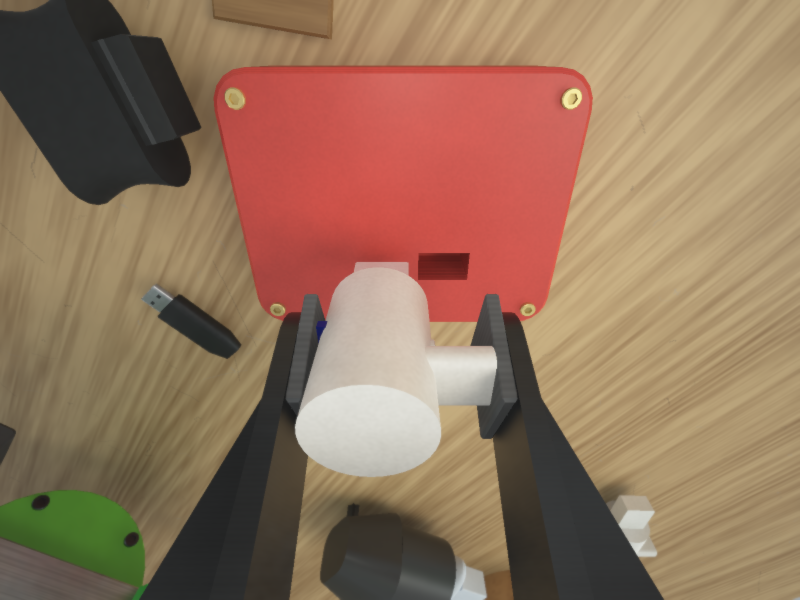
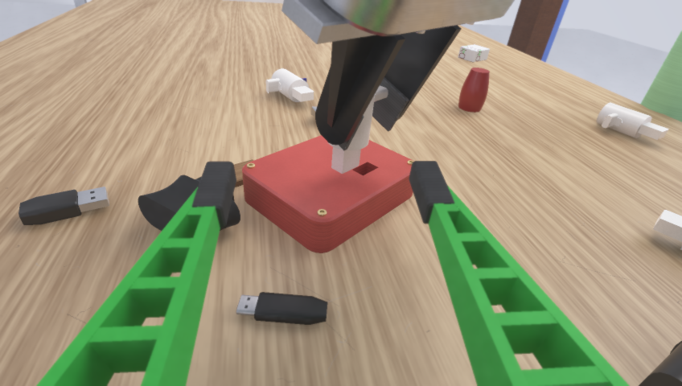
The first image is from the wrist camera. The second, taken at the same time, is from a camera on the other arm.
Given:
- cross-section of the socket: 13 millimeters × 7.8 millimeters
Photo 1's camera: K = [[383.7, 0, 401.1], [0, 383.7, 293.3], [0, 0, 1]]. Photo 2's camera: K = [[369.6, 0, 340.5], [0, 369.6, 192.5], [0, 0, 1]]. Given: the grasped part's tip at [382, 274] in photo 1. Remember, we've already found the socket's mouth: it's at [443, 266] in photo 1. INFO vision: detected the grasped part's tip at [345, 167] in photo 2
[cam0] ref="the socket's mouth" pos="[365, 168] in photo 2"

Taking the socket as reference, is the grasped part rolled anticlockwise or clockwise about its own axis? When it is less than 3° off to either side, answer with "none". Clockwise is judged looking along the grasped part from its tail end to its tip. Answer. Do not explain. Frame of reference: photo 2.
none

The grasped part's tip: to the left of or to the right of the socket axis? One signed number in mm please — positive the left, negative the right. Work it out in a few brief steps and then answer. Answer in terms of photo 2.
Tip at [345, 167], socket at [365, 168]
Gap along the axis ≈ 6.2 mm
Pushed straight in, it lands at [344, 177]
Its miss has a component of 19.9 px to the left
Scale that way ≈ 1.94 px/mm
Offset = 19.9 / 1.94 = 10.3 mm
Answer: 10.3

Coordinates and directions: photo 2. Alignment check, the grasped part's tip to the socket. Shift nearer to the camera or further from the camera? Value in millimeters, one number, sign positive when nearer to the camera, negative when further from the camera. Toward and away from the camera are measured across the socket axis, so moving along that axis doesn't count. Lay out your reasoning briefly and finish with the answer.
Photo 2: tip at [345, 167], socket at [365, 168]
Photo 1: tip at [382, 274], socket at [443, 266]
Let g be the gap along the axis, d the offset away from photo 2's camera, and s the offset to the right in photo 2
s ≈ -10.3 mm
In photo 2 it looks -0.6 mm out along the axis: 0.87 g + 0.5 d + 0.02 s = -0.6
In photo 1 it looks -14.7 mm across the axis (right is positive): 0.91 d + 0.42 s = -14.7
Solving: g = 6.1 mm, d = -11.4 mm
Answer: -11.4

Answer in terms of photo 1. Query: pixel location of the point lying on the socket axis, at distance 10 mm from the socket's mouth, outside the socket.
[447, 286]

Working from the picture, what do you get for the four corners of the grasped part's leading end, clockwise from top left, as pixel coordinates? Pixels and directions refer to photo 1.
[357, 262], [406, 262], [406, 286], [359, 286]

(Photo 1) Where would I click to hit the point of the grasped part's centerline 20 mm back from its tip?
[378, 323]

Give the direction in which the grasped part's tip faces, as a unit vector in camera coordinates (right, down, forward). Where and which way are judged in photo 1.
[0.00, -0.52, 0.85]

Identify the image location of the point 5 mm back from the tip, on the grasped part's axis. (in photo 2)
[346, 158]

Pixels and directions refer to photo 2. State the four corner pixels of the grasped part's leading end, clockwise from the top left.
[332, 168], [348, 160], [358, 166], [342, 173]

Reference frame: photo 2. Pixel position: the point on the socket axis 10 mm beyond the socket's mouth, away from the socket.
[367, 151]

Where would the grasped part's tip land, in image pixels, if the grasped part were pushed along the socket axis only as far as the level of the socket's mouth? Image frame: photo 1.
[383, 263]
